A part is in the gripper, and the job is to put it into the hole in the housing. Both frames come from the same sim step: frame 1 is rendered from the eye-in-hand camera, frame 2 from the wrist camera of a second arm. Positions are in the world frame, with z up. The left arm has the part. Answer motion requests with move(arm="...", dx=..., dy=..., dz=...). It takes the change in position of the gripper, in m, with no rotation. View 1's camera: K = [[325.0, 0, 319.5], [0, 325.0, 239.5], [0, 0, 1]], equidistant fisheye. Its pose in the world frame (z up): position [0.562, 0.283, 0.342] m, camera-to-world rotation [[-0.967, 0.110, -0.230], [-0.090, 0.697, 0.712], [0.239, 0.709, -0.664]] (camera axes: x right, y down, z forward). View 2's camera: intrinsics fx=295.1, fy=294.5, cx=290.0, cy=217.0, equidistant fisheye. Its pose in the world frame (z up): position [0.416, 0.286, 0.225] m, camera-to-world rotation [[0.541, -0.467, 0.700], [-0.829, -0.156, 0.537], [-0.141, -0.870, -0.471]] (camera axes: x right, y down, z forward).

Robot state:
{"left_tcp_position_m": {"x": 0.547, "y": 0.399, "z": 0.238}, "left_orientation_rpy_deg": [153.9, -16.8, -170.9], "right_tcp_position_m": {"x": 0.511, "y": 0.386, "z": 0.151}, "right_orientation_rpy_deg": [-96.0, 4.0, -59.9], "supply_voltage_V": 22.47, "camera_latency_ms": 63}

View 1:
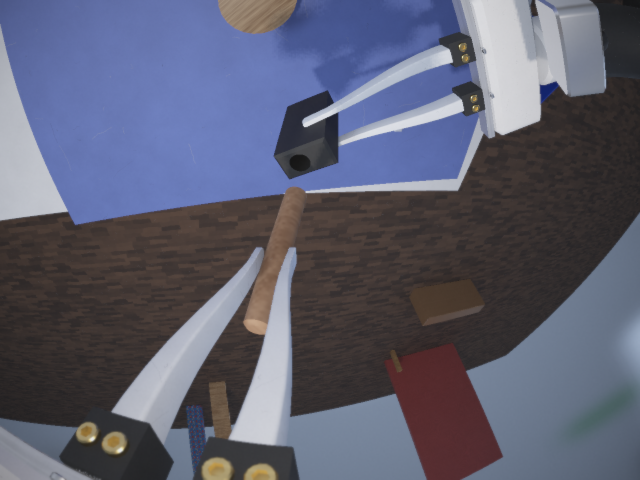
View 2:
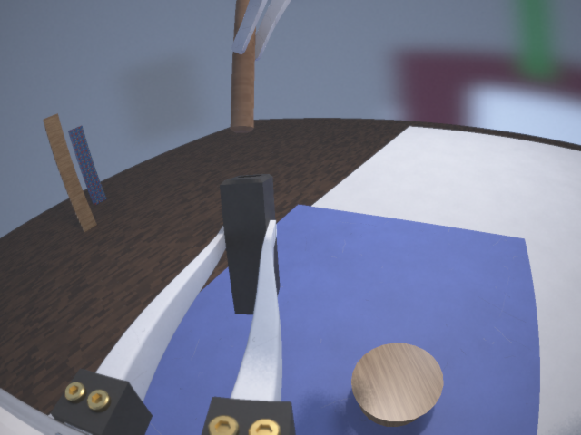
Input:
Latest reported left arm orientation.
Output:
[153.9, -16.8, -170.9]
